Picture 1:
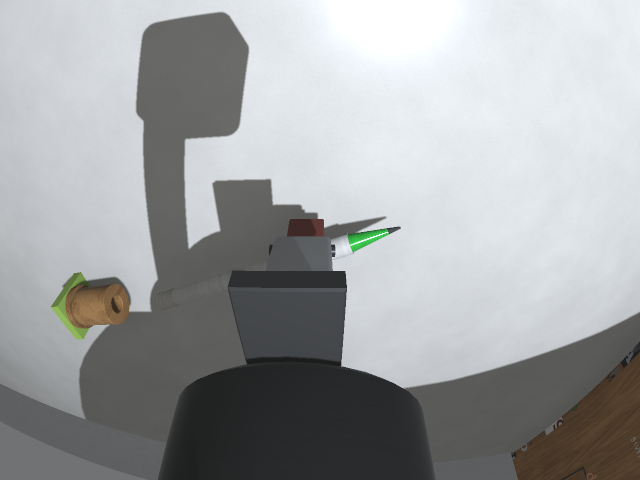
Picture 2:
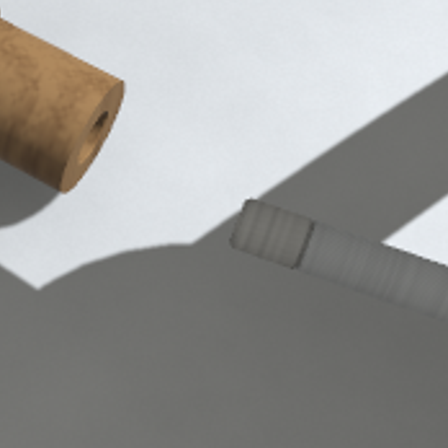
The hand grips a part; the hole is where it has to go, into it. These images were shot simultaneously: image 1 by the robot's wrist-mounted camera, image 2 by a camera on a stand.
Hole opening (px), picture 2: [93, 137]
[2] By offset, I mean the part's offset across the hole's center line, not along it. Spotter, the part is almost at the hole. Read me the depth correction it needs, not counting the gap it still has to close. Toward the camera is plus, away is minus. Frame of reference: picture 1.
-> +1.1 mm
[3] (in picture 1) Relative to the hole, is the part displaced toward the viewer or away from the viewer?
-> Away from the viewer
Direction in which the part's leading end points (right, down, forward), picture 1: [-0.93, 0.30, 0.20]
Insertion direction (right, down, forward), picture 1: [-0.98, 0.15, 0.10]
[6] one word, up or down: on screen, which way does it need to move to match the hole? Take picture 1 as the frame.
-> up
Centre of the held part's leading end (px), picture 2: [236, 221]
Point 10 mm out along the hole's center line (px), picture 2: [136, 160]
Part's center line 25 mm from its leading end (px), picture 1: [191, 292]
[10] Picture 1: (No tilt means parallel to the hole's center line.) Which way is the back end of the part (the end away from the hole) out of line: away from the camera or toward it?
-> Toward it
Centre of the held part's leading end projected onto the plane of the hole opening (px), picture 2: [89, 143]
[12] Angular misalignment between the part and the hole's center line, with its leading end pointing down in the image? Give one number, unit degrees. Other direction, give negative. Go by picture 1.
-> 8
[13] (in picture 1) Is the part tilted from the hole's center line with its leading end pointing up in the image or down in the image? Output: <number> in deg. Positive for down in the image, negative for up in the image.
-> 8
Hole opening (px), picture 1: [117, 304]
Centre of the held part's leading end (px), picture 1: [159, 301]
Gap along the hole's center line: 33.6 mm
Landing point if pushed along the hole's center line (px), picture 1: [118, 305]
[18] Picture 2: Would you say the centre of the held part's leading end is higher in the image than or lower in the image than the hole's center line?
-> Lower
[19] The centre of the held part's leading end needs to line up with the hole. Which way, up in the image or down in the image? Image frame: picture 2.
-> Up
